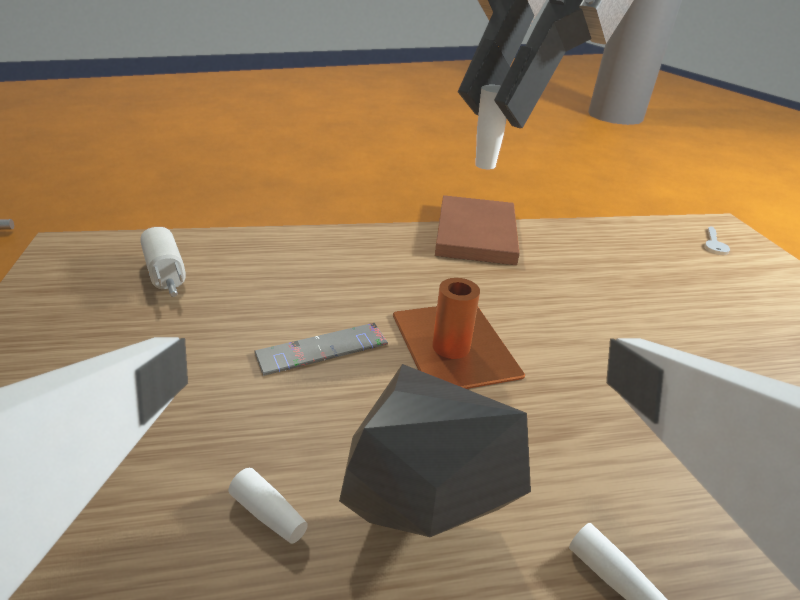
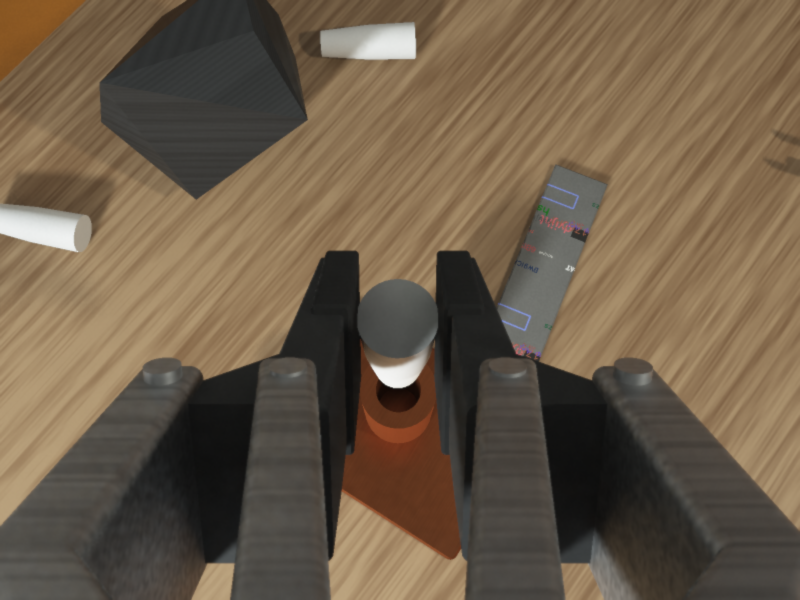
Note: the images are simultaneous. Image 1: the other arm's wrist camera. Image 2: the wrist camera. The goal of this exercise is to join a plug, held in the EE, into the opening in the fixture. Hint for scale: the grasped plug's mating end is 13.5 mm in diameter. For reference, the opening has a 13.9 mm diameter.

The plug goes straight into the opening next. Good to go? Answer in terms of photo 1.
Not yet. Shift the plug 0.36 cm left and 0.56 cm to the near side. Then push it straight in.
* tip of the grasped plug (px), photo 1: (485, 165)
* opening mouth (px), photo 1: (459, 288)
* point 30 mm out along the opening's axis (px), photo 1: (466, 243)
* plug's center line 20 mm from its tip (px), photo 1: (491, 126)
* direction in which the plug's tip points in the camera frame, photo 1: [-0.05, 0.81, 0.59]
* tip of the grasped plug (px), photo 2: (397, 364)
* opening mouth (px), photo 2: (398, 389)
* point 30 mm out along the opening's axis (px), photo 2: (398, 371)
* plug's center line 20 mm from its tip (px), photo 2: (397, 342)
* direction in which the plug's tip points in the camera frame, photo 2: [0.00, 0.30, 0.96]
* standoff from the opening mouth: 7.30 cm
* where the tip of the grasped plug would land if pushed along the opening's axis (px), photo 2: (397, 411)
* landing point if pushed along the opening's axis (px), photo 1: (466, 284)

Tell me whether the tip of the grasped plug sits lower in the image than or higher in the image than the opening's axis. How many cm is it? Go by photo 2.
lower, 0.67 cm

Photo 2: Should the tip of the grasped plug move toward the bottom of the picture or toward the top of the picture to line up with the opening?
up
